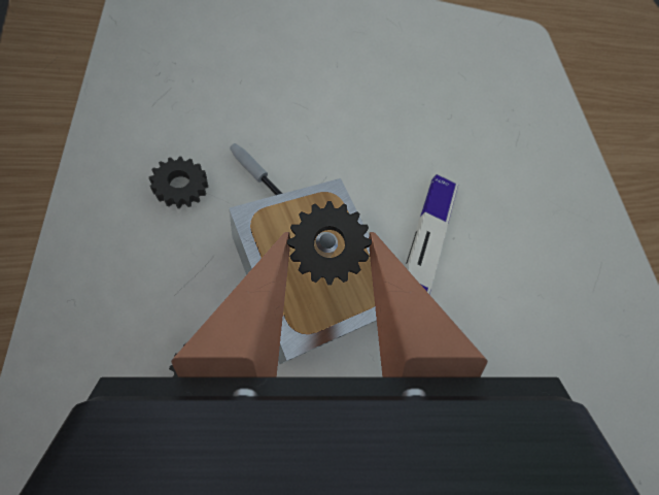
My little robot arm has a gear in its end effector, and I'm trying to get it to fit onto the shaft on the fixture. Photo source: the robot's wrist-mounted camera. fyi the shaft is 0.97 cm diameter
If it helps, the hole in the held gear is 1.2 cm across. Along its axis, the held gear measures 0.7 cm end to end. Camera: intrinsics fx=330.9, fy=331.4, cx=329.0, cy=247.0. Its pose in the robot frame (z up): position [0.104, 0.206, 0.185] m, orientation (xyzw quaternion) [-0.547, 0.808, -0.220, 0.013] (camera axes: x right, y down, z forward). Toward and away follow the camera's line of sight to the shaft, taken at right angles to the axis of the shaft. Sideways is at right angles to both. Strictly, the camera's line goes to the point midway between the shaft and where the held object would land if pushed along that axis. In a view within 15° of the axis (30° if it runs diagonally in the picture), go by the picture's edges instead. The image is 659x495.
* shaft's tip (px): (327, 240)
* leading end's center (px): (329, 245)
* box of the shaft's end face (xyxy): [319, 233, 335, 248]
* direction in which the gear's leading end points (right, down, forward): [0.00, 0.16, 0.99]
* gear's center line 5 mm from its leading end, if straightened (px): (332, 240)
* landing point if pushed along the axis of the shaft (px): (325, 252)
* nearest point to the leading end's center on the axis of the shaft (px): (331, 233)
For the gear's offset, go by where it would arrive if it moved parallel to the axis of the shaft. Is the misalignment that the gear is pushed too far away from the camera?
No
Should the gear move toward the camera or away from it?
away
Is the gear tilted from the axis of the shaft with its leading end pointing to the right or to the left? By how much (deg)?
right, 5.1°
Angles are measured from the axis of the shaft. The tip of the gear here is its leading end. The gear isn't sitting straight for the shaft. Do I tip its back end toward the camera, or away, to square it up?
Away
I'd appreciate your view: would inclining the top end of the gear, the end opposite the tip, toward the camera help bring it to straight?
No
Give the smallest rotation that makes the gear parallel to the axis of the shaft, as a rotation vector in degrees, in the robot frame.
[17, 7, 0]
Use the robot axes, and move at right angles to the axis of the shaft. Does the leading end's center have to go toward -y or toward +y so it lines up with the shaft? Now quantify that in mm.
-y, 3.0 mm
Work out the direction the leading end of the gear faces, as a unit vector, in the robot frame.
[0.12, -0.29, -0.95]
